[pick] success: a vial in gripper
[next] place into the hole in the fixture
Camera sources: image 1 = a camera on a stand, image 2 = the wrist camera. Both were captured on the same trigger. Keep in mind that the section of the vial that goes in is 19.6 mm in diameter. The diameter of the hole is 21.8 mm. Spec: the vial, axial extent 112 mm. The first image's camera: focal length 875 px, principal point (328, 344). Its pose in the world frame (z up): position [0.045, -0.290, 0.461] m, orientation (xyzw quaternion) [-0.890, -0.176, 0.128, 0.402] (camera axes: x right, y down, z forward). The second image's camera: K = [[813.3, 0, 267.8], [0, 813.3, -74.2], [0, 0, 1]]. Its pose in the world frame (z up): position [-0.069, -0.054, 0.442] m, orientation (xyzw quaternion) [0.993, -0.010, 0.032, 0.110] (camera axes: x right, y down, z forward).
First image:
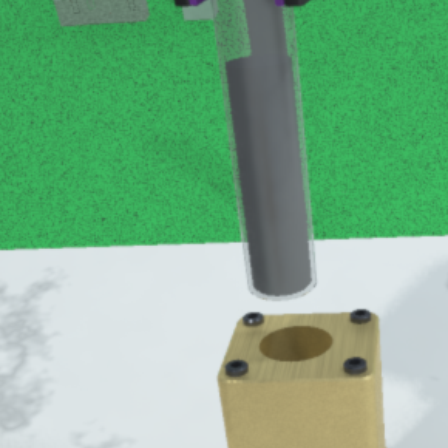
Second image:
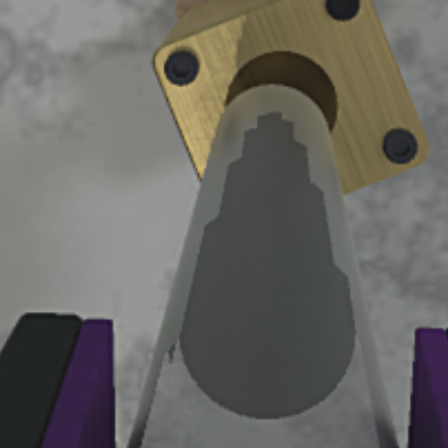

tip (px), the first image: (282, 287)
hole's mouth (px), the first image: (295, 343)
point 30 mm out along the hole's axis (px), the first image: (286, 248)
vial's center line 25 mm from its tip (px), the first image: (273, 202)
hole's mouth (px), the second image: (281, 106)
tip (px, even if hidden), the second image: (272, 140)
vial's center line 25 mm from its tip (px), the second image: (270, 192)
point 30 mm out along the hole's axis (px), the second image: (283, 155)
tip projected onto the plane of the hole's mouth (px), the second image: (272, 112)
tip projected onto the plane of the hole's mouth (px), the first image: (288, 343)

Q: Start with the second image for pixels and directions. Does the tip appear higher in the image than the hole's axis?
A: no

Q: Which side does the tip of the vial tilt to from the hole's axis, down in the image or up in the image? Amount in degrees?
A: 0.3° down
